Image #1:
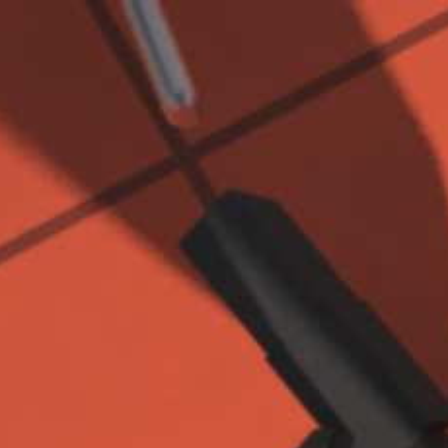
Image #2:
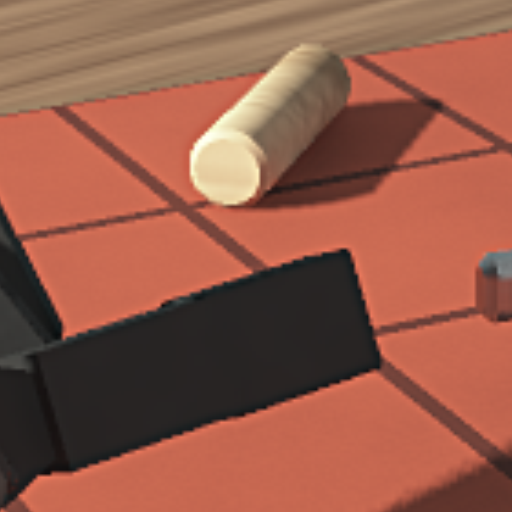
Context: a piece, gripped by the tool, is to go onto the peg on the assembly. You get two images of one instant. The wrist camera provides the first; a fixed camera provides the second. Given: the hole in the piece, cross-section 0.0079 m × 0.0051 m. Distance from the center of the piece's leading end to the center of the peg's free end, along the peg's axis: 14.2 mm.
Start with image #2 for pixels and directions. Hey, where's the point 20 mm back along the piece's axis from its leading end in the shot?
(171, 369)
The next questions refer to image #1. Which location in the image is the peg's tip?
(186, 116)
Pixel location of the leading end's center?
(227, 221)
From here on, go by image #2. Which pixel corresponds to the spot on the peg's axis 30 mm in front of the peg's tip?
(189, 331)
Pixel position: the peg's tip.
(479, 289)
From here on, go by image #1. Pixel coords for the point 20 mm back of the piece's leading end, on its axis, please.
(332, 349)
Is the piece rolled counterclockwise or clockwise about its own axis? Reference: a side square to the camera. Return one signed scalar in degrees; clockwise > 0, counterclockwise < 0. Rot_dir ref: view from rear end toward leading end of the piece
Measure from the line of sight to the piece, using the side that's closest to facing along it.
-18
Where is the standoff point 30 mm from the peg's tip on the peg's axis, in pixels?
(275, 338)
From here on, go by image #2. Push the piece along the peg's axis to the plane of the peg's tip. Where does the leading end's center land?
(479, 291)
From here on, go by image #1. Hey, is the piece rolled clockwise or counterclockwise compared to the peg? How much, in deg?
24° counterclockwise
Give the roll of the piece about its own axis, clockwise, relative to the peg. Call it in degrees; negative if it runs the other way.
-24
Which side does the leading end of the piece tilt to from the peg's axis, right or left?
left
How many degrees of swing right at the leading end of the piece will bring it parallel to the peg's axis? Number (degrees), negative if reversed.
+17
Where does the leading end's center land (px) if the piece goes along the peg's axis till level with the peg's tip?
(186, 118)
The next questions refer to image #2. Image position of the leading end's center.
(344, 311)
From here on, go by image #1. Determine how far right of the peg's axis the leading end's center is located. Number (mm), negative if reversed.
0
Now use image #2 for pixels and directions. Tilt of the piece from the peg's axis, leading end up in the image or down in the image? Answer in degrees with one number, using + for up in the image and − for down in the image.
+9
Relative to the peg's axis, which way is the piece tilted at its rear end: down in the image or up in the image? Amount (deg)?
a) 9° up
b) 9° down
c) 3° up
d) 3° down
b
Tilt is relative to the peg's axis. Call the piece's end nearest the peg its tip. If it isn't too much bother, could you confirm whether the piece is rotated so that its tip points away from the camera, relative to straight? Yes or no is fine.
Yes
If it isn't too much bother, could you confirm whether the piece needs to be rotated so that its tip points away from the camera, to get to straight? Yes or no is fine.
No
